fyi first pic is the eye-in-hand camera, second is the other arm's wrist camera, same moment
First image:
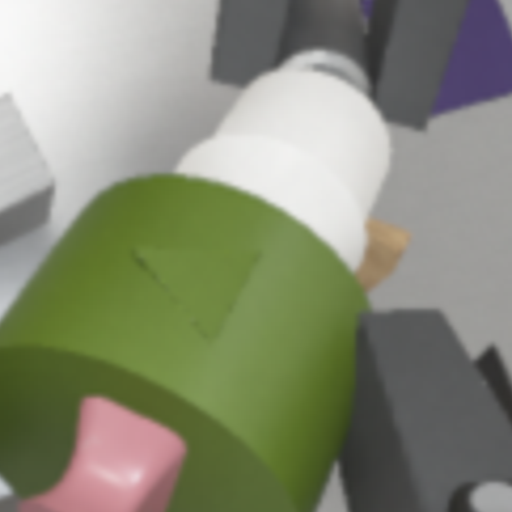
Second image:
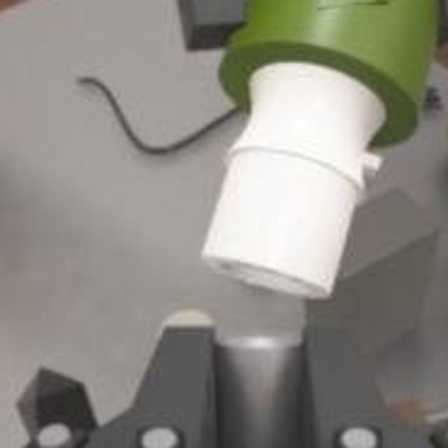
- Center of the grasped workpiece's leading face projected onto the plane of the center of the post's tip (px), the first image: (311, 105)
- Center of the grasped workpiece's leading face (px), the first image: (311, 138)
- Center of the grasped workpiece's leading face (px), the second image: (264, 278)
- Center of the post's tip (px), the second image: (259, 333)
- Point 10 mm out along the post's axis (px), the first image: (320, 133)
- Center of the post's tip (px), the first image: (320, 100)
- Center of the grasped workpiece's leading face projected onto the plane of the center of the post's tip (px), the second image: (264, 332)
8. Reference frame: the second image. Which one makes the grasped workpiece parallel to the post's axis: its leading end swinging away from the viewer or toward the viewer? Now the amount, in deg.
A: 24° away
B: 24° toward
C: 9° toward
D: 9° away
D
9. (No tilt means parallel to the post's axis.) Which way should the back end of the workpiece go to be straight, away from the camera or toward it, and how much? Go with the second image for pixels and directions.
Toward the camera, 9 degrees.
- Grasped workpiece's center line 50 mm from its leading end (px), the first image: (177, 378)
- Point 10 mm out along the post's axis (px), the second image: (259, 279)
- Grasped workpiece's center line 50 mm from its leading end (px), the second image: (330, 55)
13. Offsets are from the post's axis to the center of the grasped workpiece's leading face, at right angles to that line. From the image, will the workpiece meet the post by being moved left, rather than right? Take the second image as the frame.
Yes
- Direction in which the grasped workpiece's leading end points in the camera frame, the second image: [-0.28, 0.96, -0.04]
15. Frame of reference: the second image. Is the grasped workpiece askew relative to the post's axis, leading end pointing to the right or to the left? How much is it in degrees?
Left, 16°
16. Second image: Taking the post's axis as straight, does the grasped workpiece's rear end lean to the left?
No
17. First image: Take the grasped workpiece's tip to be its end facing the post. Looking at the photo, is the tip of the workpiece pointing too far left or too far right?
It's pointing too far right.
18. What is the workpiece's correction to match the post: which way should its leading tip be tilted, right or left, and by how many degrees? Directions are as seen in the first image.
Left, 18 degrees
